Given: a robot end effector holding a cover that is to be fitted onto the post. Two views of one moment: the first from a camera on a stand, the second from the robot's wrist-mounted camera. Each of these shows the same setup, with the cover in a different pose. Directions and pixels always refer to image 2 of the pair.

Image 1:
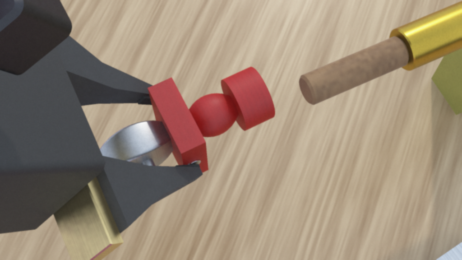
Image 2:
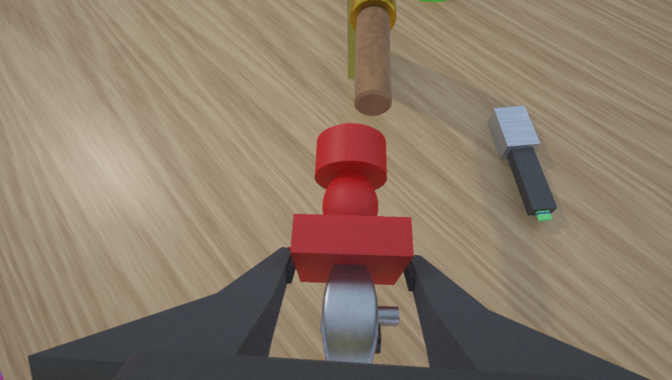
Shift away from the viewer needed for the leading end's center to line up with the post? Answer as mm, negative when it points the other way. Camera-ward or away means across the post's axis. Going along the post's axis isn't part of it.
0.0
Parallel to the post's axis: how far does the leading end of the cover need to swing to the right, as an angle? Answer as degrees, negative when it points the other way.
+1
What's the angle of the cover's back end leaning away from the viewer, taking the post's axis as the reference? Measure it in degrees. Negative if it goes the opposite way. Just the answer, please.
+3
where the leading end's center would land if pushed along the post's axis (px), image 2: (352, 105)

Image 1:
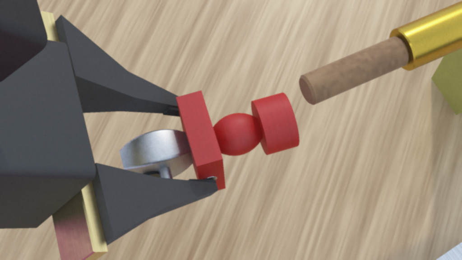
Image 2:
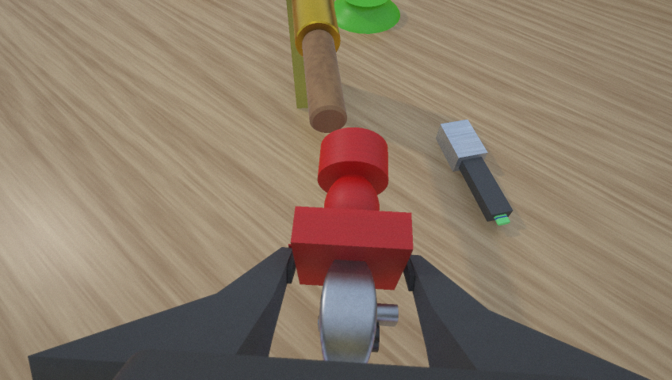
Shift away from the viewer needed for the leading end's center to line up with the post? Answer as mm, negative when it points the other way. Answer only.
-4.3
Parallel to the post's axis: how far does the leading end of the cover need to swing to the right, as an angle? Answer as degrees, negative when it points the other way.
-10
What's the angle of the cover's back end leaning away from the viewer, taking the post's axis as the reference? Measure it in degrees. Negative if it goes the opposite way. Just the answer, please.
+2
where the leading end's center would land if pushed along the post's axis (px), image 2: (350, 126)

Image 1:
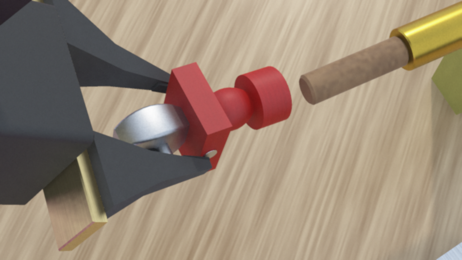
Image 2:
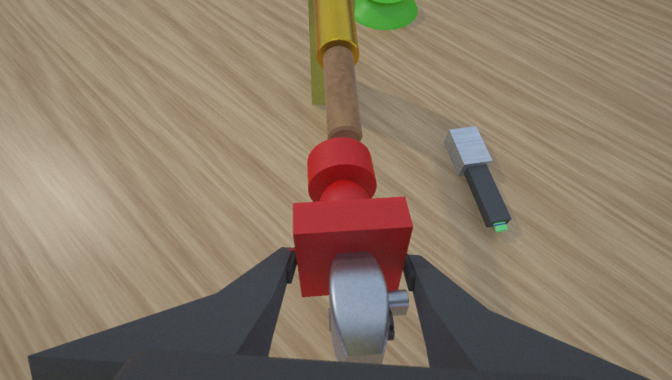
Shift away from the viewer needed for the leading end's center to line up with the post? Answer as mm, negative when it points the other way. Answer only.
+3.0
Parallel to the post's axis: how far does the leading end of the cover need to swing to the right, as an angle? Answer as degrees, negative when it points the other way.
+2
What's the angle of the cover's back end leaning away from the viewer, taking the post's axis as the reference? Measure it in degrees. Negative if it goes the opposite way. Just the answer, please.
-11
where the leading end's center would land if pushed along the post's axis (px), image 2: (337, 135)
